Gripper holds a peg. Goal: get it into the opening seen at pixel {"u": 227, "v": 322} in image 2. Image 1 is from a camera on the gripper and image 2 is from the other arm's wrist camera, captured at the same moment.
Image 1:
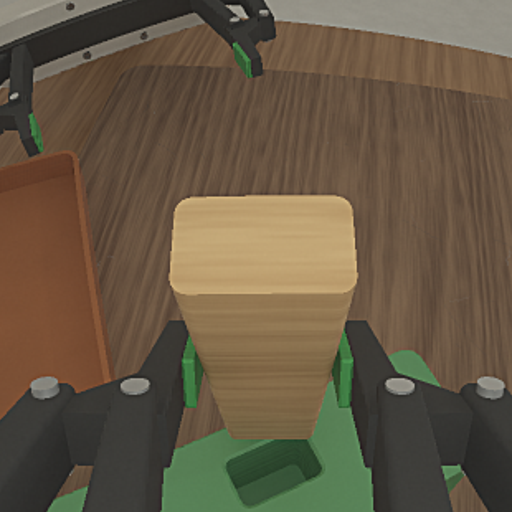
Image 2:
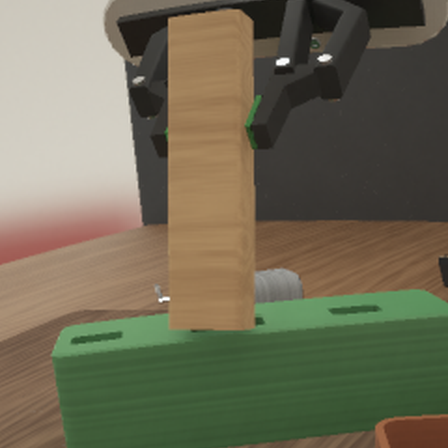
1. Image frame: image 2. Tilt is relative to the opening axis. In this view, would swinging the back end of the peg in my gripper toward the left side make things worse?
No
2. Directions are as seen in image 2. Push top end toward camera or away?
toward
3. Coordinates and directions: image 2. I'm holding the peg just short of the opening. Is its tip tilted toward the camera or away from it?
Toward the camera.
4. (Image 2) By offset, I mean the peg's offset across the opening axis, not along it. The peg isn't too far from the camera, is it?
No, it isn't.
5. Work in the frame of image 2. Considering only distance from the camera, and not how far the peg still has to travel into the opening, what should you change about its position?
Move it farther from the camera
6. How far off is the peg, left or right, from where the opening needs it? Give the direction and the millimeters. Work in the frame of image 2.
5 mm left
